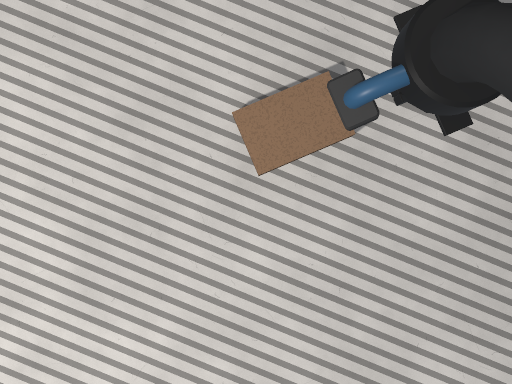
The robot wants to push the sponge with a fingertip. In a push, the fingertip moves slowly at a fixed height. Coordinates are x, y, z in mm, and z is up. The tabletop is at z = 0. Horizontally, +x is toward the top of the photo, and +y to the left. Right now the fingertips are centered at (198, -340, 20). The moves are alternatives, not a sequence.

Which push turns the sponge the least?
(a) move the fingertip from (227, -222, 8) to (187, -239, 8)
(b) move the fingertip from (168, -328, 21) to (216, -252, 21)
(a)

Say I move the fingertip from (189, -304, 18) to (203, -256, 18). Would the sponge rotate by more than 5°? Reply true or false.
true

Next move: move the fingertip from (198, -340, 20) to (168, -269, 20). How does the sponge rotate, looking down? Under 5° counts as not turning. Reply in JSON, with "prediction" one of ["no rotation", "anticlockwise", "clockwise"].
{"prediction": "clockwise"}

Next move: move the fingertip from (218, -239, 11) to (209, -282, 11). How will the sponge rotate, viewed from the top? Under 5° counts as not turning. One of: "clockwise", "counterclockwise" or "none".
clockwise

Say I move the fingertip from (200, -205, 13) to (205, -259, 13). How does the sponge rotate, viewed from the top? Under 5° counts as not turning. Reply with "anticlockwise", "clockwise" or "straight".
clockwise

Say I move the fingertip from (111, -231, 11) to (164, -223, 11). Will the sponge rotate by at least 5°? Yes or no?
Yes

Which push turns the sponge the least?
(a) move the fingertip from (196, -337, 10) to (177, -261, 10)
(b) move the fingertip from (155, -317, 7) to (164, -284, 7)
(a)
